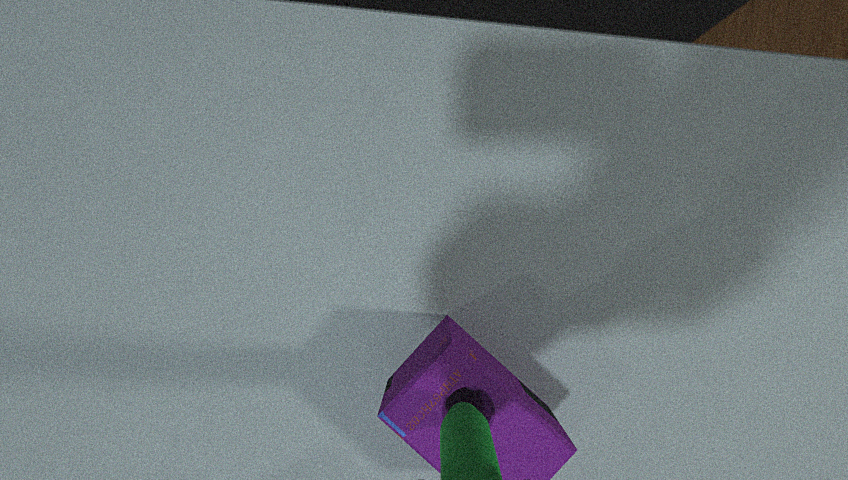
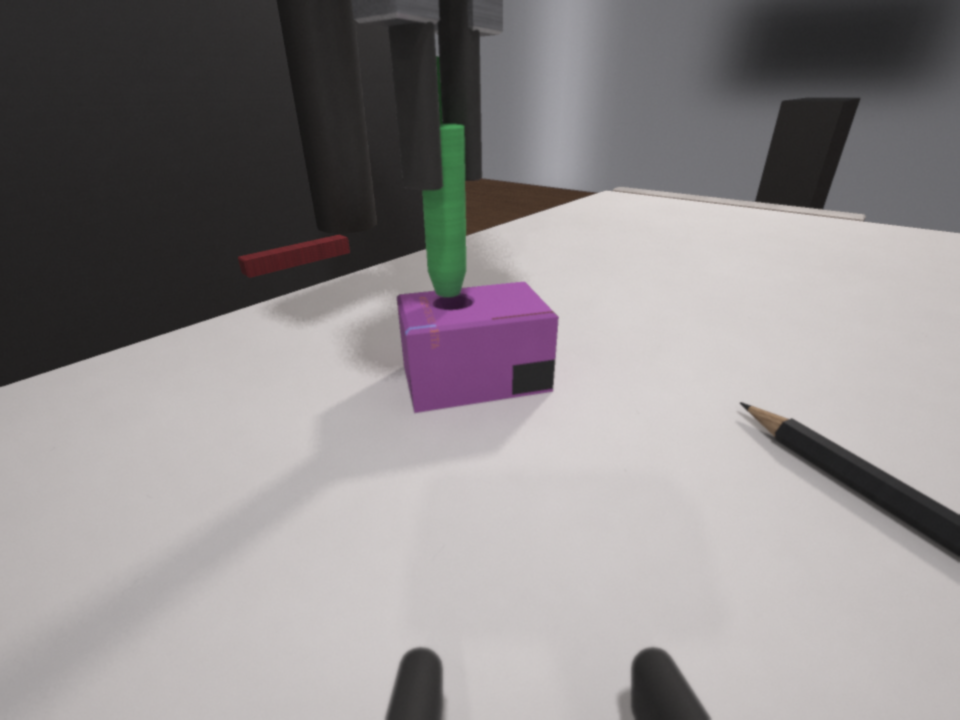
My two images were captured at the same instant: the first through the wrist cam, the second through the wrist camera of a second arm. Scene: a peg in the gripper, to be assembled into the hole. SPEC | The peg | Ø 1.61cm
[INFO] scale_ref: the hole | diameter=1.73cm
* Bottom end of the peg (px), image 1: (463, 417)
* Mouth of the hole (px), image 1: (468, 411)
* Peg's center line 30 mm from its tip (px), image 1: (470, 471)
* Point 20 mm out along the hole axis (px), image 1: (474, 441)
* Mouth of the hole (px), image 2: (452, 301)
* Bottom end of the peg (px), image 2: (448, 291)
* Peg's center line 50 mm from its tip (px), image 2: (442, 165)
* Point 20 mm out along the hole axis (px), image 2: (450, 255)
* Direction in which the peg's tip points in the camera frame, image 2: [0.00, 0.85, 0.52]
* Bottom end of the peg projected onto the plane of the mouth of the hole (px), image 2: (448, 302)
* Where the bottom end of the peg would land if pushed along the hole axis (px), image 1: (462, 410)
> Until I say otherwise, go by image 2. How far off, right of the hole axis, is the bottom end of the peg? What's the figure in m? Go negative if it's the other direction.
-0.002
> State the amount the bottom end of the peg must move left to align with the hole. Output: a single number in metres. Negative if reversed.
-0.002
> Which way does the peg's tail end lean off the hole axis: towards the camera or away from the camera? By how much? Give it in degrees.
Towards, 2°
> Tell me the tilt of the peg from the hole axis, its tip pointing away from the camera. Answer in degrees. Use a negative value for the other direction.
+2
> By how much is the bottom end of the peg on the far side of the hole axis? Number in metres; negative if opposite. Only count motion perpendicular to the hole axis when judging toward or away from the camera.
-0.002
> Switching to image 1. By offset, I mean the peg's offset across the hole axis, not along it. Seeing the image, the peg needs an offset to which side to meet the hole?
The right
